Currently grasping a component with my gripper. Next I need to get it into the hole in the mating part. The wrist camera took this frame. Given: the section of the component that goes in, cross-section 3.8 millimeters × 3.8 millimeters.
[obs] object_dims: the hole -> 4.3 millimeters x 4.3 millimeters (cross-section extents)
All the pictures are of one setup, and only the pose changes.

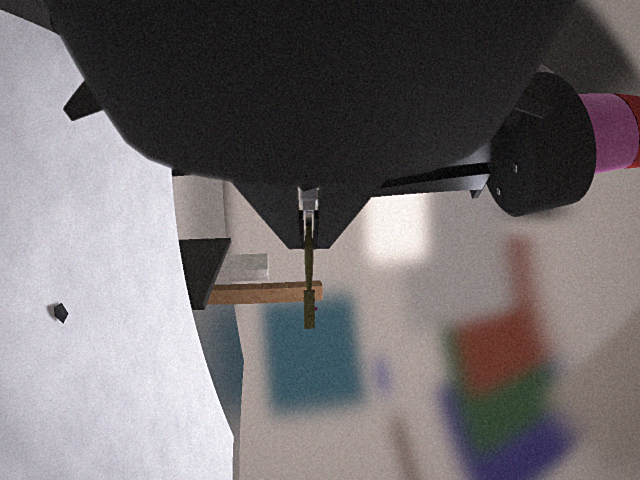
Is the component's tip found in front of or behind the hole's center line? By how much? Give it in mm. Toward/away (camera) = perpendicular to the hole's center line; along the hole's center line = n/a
In front, 3.9 mm

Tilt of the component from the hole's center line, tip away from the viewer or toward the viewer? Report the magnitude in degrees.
Toward, 10.6 degrees

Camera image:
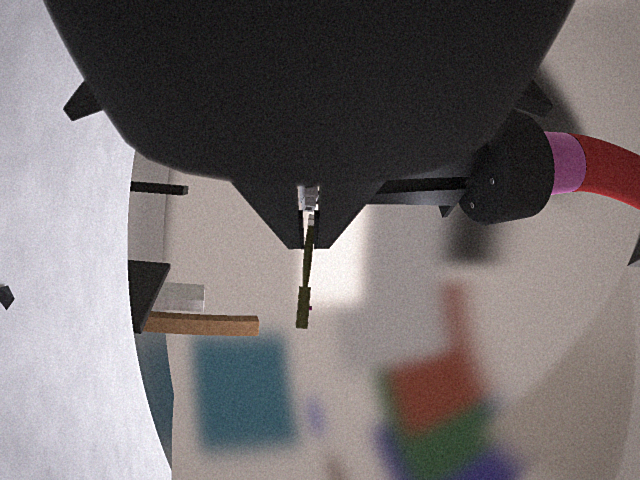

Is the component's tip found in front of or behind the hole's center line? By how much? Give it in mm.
In front, 1.8 mm

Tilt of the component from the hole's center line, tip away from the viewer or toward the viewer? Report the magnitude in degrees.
Away, 0.3 degrees

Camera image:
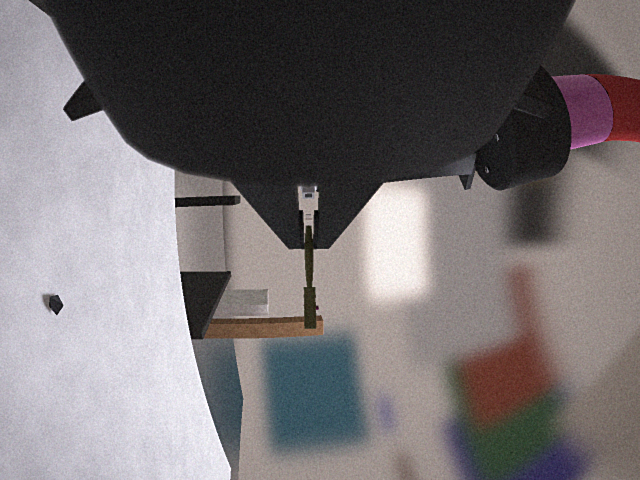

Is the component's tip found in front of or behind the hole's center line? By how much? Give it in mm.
0.0 mm

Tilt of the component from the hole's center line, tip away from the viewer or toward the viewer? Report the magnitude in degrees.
0.0 degrees

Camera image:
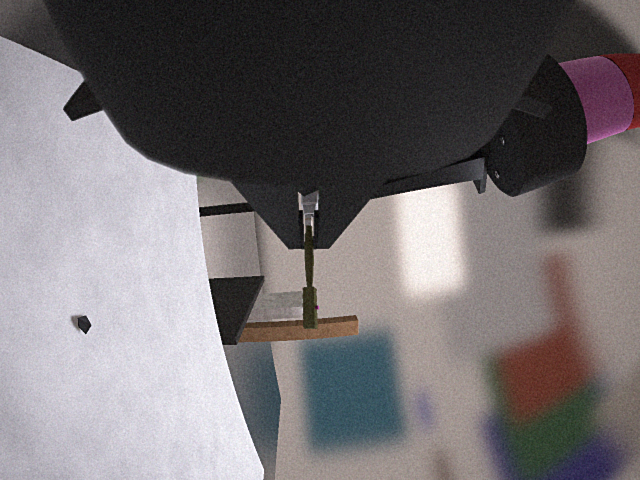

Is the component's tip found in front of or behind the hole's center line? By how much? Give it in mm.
In front, 4.7 mm

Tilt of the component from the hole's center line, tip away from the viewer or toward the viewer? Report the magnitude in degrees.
0.0 degrees

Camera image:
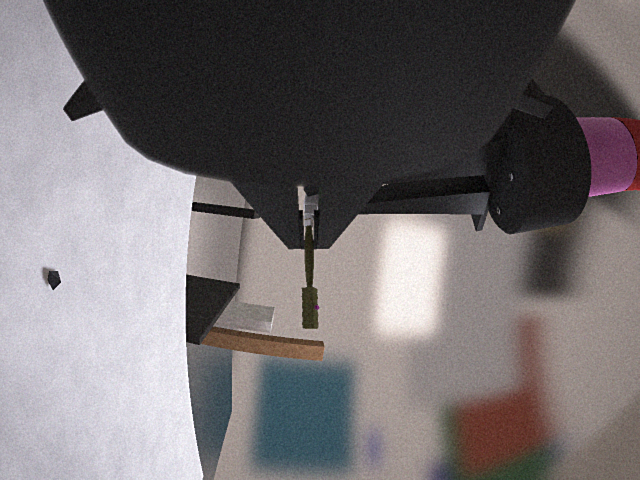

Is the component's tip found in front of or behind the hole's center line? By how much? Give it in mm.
In front, 3.4 mm

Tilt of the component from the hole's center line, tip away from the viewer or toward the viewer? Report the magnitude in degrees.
Toward, 4.4 degrees

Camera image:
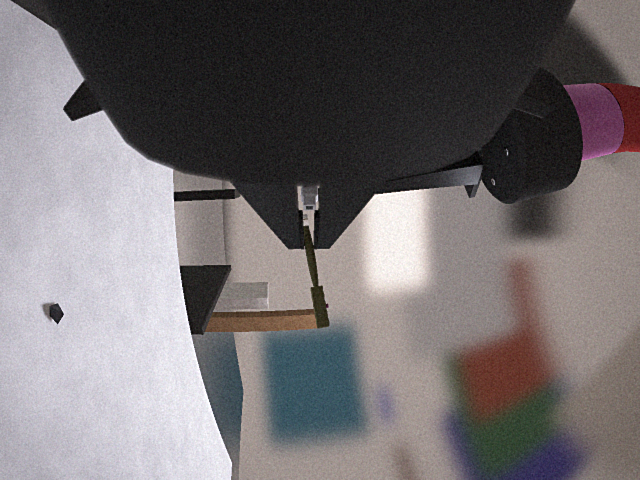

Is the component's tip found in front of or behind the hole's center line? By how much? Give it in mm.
Behind, 0.7 mm

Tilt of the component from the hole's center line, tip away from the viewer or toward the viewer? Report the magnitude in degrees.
Away, 1.7 degrees

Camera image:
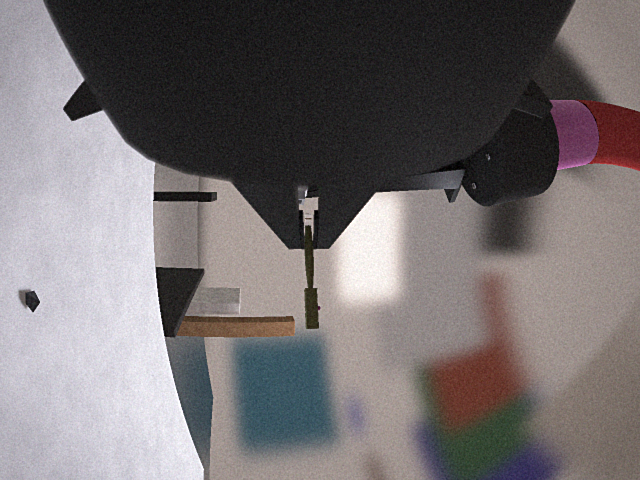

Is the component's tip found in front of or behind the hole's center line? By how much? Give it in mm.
In front, 2.6 mm

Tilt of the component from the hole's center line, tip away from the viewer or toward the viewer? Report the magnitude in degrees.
Toward, 2.8 degrees

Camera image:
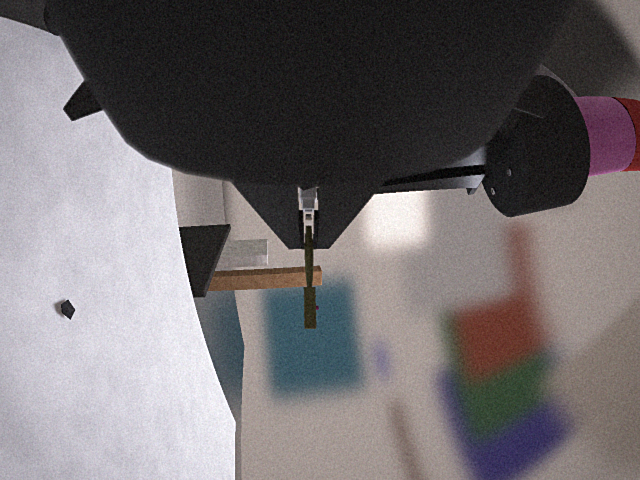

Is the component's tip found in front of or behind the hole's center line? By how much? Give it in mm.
In front, 3.0 mm

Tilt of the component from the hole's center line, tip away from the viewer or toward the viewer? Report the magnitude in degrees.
Away, 11.8 degrees
